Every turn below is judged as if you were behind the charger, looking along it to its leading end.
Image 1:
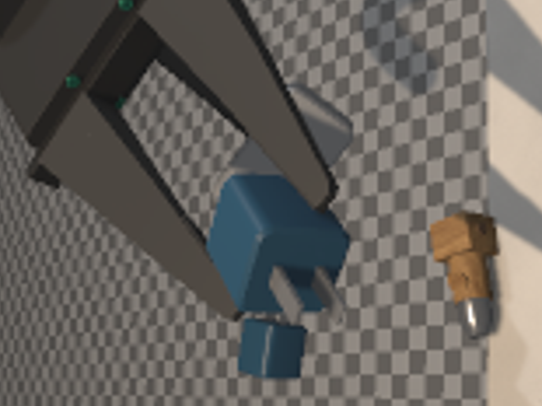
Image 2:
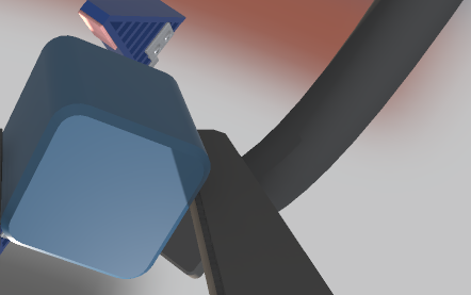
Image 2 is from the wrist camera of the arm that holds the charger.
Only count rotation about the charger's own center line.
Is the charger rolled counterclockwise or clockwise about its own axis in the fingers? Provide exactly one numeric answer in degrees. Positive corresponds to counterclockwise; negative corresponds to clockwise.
-23.3

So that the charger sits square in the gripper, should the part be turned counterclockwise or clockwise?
Counterclockwise
